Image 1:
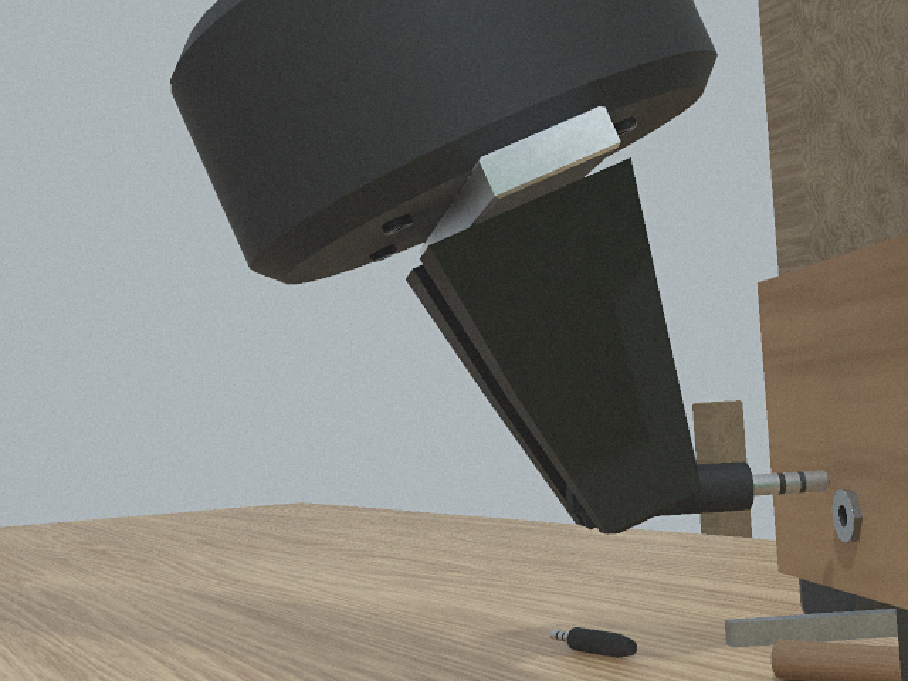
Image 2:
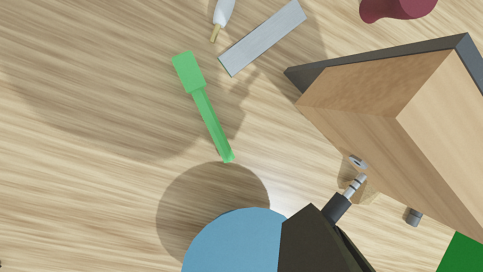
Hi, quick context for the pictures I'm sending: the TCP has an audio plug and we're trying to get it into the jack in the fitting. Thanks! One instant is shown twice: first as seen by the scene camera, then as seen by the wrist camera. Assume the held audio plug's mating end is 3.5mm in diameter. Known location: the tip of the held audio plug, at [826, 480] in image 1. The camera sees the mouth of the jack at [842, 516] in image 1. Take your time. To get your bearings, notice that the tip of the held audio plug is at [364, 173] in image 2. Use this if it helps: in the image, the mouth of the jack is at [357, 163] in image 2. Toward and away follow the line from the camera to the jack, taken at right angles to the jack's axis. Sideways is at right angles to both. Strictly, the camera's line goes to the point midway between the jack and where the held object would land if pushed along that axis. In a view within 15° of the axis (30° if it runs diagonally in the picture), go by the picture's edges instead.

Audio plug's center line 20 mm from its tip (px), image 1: [710, 488]
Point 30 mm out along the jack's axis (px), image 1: [669, 527]
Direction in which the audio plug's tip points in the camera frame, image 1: [0.99, -0.05, 0.11]
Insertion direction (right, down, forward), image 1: [0.99, -0.05, 0.11]
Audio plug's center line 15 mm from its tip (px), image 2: [342, 199]
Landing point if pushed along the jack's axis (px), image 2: [368, 168]
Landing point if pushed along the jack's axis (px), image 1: [843, 479]
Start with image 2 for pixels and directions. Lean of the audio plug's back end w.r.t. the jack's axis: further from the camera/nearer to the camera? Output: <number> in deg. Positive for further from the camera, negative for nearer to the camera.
0.0
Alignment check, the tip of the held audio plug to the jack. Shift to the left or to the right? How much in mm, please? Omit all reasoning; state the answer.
5 mm left
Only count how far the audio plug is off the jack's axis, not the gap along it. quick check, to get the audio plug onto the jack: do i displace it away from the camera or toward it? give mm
away from the camera, 4 mm
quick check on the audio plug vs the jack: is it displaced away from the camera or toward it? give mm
toward the camera, 4 mm
